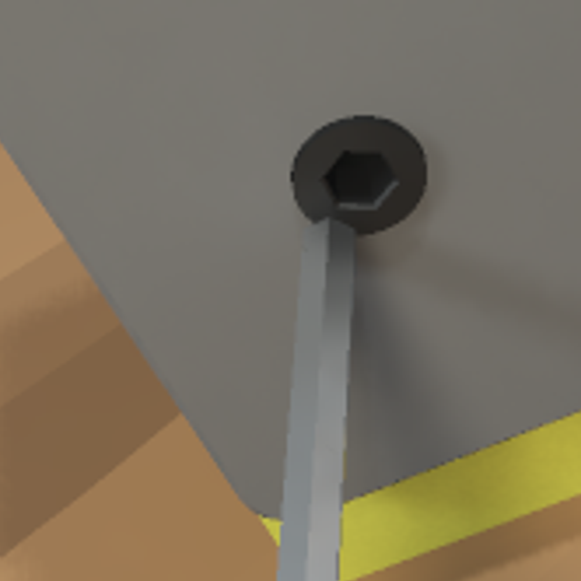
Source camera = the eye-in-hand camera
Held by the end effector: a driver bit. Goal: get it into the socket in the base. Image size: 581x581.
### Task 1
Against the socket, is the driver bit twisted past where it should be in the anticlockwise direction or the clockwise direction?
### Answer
clockwise
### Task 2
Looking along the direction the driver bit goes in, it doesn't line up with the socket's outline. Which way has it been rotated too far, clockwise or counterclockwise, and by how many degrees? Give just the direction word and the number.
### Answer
clockwise 24
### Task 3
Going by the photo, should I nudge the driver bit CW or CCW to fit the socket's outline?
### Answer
Nudge it 24° CCW.
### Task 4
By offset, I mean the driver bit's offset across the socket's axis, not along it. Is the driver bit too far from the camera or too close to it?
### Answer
Too far from the camera, by 4.8 mm.
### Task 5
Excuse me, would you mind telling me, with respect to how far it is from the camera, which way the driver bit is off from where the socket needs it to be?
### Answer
Too far from the camera
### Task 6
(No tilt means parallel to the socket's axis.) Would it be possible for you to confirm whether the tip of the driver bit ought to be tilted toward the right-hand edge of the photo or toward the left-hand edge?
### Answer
It ought to be tilted toward the left-hand edge.
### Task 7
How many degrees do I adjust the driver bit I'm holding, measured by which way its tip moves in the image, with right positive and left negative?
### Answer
-7°
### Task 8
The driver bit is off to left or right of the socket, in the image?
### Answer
Left
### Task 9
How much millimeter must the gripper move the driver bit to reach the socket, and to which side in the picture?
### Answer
3.0 mm to the right
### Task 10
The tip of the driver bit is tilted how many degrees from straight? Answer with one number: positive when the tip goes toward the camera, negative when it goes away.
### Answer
+2°
